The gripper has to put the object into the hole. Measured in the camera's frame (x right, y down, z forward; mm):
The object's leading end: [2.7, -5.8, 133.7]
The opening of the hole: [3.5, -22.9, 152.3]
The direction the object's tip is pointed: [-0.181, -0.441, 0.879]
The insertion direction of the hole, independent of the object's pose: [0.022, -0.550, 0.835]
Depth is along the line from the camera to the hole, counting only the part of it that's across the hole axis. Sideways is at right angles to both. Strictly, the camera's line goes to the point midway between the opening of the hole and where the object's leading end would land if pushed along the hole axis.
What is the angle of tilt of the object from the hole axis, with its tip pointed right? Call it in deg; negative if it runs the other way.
-12

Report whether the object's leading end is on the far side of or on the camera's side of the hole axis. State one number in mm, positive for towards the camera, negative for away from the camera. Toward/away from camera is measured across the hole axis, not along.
-4.0

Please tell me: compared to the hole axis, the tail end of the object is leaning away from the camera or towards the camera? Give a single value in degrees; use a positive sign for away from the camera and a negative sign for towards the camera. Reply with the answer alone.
-7
